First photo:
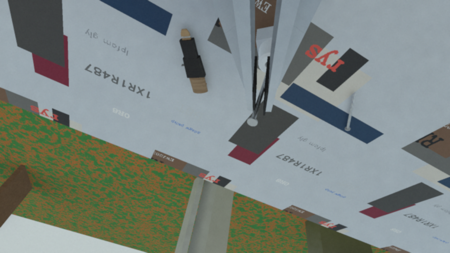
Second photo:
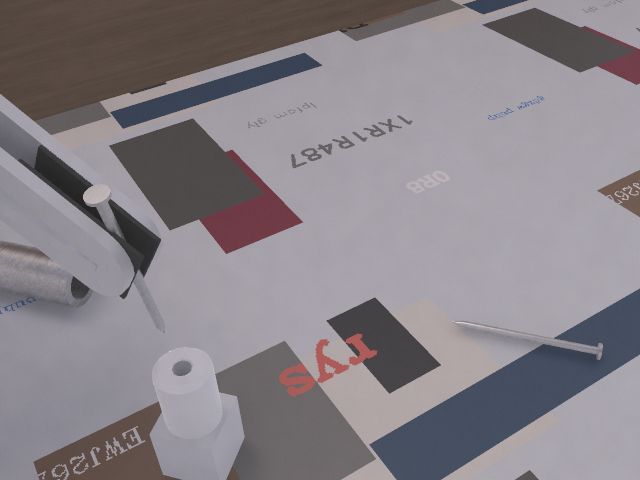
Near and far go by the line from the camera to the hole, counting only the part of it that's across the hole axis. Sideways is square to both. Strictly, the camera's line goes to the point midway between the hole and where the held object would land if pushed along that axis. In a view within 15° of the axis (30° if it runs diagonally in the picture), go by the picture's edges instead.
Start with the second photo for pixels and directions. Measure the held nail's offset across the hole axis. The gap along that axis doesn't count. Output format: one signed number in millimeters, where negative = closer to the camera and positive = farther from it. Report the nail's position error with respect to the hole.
1.7

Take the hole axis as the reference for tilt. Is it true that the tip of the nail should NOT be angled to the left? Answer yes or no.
no

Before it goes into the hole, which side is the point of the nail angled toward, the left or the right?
It's angled toward the right.

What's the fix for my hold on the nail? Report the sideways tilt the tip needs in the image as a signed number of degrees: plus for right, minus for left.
-6.4°

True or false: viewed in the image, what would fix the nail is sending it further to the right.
True

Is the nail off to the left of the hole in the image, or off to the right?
It's off to the left.

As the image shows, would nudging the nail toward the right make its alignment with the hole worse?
No

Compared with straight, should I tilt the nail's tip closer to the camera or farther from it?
Closer to the camera.

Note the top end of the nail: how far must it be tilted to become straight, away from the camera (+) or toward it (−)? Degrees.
6.4°
